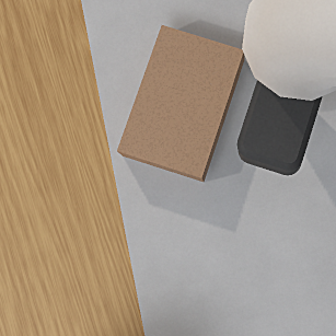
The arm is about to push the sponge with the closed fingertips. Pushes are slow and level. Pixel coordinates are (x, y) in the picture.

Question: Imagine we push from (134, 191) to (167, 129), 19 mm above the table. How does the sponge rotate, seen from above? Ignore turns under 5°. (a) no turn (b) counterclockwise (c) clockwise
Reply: a
